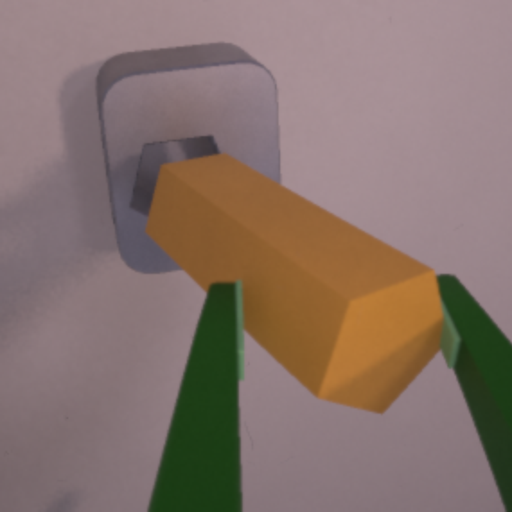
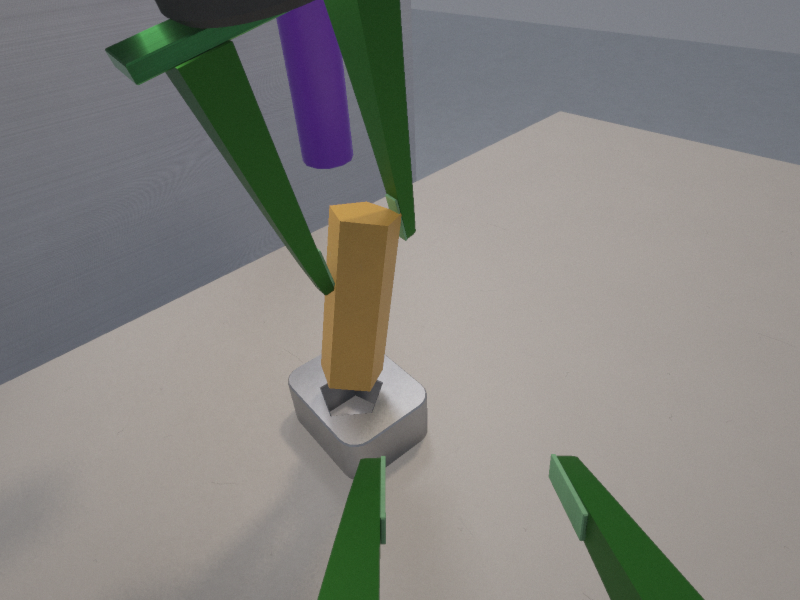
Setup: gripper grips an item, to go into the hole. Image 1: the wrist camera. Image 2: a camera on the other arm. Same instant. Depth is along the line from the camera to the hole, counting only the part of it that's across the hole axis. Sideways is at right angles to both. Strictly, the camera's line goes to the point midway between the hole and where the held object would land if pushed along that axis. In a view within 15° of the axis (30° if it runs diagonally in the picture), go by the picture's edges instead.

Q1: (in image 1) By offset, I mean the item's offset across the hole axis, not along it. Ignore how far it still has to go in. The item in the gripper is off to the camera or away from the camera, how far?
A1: Away from the camera, 1.1 mm.
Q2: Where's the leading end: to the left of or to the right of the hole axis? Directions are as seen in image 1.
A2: right
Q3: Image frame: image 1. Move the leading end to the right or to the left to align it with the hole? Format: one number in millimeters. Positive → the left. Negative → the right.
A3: 1.3
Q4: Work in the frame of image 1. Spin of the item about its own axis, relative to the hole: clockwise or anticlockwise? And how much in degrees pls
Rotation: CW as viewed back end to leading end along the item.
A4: clockwise, 2.9°
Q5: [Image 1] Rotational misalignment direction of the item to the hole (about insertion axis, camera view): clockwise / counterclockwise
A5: clockwise
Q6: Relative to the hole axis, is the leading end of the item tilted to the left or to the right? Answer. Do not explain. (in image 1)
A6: left
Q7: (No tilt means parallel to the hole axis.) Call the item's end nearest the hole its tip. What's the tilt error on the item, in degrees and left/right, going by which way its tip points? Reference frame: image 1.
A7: 13.9° left
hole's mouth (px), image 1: (182, 183)
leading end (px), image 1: (196, 203)
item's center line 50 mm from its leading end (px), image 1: (281, 268)
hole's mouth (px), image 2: (351, 392)
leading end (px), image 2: (351, 373)
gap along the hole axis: 15.3 mm
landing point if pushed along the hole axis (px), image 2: (354, 392)
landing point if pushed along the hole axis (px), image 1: (187, 184)
